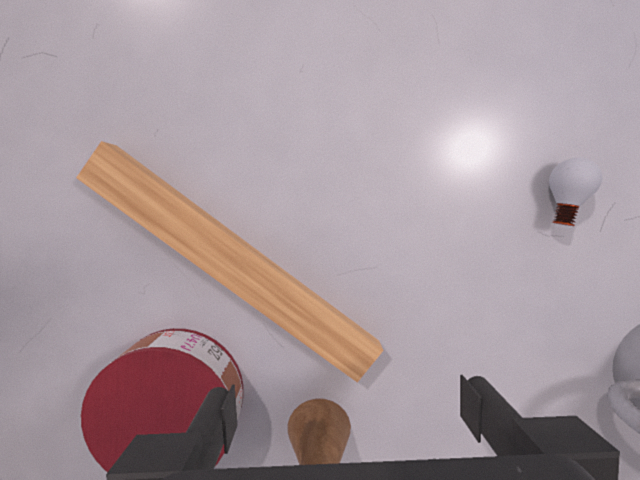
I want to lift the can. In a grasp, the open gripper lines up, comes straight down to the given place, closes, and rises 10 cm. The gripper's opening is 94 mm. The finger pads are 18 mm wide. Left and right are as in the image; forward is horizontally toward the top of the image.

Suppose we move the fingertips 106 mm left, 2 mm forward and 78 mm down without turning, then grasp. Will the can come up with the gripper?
No.
